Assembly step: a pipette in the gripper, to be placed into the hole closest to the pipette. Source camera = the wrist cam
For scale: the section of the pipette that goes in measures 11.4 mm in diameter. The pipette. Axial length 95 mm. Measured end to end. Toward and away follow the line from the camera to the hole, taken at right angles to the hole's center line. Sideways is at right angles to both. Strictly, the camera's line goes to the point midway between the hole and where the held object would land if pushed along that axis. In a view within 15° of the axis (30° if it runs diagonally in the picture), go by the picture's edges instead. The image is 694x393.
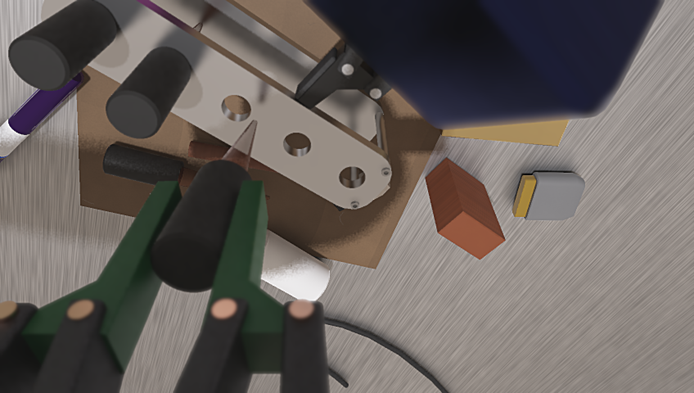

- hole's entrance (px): [236, 108]
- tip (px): [254, 122]
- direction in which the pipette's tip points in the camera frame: [0.00, -0.49, 0.87]
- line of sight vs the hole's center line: 29°
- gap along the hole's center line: 9.6 mm
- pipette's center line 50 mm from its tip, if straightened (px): [231, 196]
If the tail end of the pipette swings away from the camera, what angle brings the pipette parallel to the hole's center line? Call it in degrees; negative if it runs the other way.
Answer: 7
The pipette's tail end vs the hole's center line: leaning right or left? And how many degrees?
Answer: left, 3°
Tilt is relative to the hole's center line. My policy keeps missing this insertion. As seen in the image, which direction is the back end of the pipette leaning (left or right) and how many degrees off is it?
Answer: Left, 3 degrees
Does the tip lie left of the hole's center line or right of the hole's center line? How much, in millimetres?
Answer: right, 8.8 mm
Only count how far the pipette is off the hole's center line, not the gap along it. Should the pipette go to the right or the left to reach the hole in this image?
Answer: The left
